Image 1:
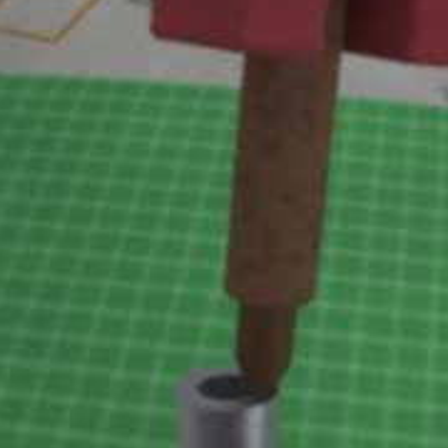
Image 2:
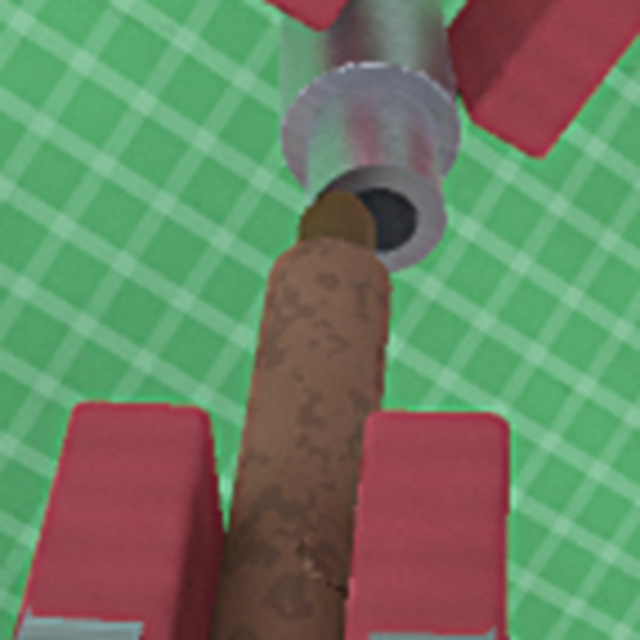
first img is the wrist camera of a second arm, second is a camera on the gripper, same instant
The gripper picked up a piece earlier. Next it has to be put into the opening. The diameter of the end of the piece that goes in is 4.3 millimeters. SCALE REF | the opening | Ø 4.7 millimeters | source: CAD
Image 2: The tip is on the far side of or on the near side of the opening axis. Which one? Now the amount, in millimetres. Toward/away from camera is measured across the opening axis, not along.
1.4 mm to the near side
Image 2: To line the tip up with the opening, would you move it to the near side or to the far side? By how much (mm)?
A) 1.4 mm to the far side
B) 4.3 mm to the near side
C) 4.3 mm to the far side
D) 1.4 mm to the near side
A
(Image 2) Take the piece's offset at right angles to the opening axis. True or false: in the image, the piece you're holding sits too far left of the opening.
True
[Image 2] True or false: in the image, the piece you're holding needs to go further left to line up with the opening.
False
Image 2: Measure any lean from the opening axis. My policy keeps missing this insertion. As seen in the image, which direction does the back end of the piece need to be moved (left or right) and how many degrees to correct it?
Right, 6 degrees
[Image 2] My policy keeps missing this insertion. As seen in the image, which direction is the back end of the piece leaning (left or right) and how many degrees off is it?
Left, 6 degrees
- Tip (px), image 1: (260, 383)
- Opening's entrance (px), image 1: (227, 387)
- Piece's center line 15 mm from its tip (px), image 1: (279, 186)
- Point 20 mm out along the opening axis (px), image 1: (224, 121)
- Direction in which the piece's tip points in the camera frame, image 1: [-0.11, 0.94, 0.33]
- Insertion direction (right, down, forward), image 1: [-0.02, 0.92, 0.40]
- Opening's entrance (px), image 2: (377, 221)
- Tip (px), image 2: (340, 206)
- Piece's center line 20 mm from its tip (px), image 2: (307, 460)
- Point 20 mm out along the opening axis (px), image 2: (397, 472)
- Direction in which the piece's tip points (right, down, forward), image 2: [0.05, -0.56, 0.82]
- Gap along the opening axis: 0.3 mm
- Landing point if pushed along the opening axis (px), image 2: (340, 203)
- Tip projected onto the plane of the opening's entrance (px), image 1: (261, 387)
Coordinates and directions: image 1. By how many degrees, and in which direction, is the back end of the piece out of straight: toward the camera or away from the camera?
4°, away from the camera
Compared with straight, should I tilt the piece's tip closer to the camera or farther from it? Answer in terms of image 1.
Farther from the camera.
